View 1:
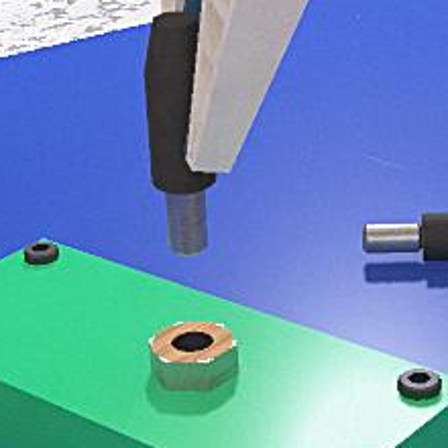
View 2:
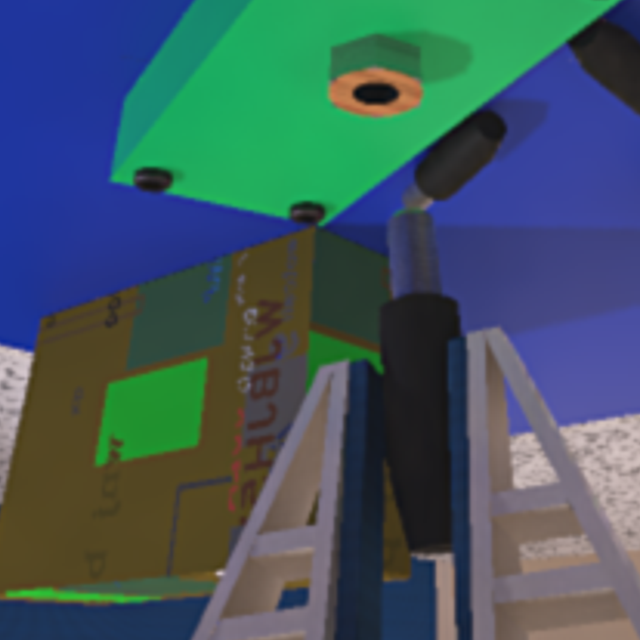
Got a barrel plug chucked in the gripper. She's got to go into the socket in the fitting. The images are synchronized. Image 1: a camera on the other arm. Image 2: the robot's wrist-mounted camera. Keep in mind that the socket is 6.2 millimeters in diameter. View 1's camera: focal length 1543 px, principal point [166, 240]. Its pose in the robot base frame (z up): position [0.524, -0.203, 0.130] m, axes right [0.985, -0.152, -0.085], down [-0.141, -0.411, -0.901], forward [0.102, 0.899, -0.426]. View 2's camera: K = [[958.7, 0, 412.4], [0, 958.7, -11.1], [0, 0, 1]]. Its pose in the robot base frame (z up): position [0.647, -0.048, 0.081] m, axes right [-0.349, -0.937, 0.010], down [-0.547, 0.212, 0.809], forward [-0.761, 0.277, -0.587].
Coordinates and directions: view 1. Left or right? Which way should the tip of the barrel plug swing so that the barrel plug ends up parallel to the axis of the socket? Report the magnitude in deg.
1 degree right
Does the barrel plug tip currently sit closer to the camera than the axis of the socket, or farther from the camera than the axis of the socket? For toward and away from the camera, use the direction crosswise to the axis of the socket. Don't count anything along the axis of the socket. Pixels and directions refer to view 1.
Closer
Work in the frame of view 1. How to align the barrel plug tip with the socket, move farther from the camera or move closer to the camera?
Farther
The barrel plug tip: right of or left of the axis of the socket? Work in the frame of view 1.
Right
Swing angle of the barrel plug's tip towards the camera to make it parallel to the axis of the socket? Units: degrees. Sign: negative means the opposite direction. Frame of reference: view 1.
5
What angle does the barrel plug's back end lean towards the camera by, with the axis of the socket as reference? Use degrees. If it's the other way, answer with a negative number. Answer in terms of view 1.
5
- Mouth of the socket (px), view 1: [192, 341]
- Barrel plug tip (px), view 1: [188, 249]
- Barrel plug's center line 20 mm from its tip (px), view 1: [180, 118]
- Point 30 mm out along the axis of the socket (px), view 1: [175, 151]
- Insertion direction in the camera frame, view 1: [0.08, 0.90, 0.43]
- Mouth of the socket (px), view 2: [375, 93]
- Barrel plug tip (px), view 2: [410, 215]
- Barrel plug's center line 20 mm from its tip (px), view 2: [425, 394]
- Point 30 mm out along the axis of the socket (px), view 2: [372, 332]
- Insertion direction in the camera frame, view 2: [-0.01, -0.81, 0.59]
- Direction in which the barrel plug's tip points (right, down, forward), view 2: [-0.08, -0.78, 0.62]
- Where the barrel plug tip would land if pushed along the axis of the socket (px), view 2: [409, 86]
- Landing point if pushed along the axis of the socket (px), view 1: [198, 356]
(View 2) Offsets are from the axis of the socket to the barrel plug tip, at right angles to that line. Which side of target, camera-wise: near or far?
Near.
